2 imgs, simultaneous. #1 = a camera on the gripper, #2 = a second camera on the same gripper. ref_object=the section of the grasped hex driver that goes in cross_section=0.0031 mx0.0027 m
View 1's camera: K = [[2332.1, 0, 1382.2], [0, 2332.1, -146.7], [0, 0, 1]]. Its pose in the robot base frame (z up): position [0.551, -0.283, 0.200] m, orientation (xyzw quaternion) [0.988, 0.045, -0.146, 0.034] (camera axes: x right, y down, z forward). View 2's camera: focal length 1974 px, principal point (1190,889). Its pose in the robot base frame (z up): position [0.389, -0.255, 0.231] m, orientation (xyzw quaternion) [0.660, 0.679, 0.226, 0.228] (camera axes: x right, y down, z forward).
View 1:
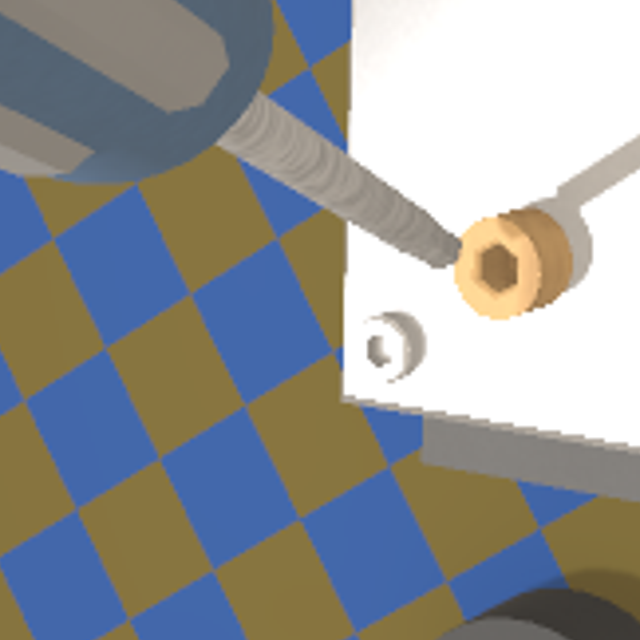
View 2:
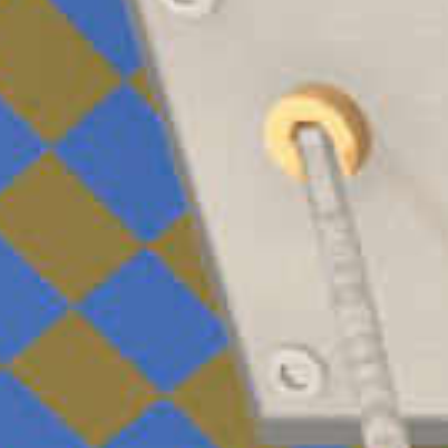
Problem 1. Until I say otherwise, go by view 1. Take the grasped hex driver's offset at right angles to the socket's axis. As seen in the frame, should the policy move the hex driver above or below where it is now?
Below
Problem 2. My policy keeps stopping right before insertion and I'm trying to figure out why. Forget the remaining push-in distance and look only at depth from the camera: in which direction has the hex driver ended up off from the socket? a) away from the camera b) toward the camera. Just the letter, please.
a
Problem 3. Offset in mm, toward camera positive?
-1 mm
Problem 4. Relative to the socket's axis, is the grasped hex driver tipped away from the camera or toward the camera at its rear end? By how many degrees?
Toward, 34°
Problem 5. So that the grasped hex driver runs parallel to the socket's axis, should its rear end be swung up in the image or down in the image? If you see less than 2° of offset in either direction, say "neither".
Down
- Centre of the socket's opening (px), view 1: (495,269)
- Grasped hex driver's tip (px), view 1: (441,249)
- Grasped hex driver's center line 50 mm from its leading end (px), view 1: (272,140)
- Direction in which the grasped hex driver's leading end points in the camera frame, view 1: [-0.21, 0.27, 0.94]
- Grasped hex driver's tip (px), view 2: (313,139)
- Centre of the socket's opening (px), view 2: (310,142)
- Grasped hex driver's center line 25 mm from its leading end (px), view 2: (368,365)
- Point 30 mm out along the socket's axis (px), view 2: (162,269)
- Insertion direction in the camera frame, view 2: [0.01, -0.61, 0.79]
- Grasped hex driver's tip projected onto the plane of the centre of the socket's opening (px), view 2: (330,124)
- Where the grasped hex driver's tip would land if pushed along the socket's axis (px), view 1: (478,237)
